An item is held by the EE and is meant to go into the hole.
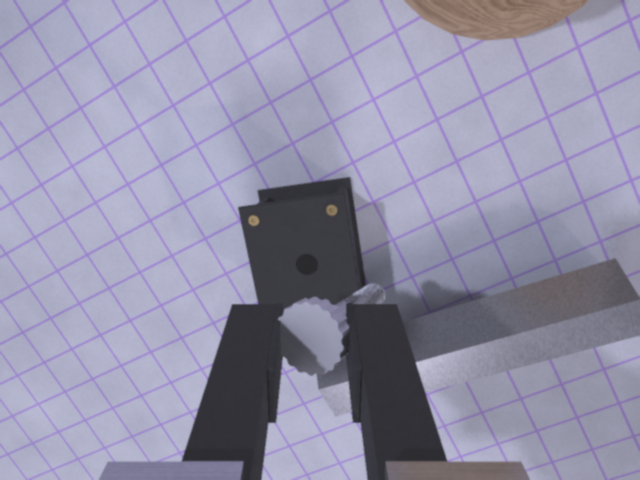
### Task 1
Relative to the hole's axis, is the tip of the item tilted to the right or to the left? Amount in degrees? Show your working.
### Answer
Tip at (374, 294)
50 mm back along its center line: (309, 338)
If it were straight, that would be at (371, 374)
The difference has a component of 67.7 px to the left
At about 4.0 px/mm, that's 67.7 / 4.0 = 16.9 mm
Its tail end leans asin(16.9 / 50) = 20° that way, so its tip points to the right
Final answer: Right, 20°
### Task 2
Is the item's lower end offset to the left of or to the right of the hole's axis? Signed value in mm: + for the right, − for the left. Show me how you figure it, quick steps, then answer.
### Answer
Tip at (374, 294), hole at (307, 264)
Gap along the axis ≈ 19.9 mm
Pushed straight in, it lands at (375, 273)
Its miss has a component of 69.0 px to the right
Scale that way ≈ 2.64 px/mm
Offset = 69.0 / 2.64 = 26.1 mm
Final answer: +26.1
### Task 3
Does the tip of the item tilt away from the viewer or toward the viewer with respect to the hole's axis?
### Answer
Away
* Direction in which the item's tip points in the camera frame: [0.43, -0.12, 0.89]
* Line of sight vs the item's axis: 23°
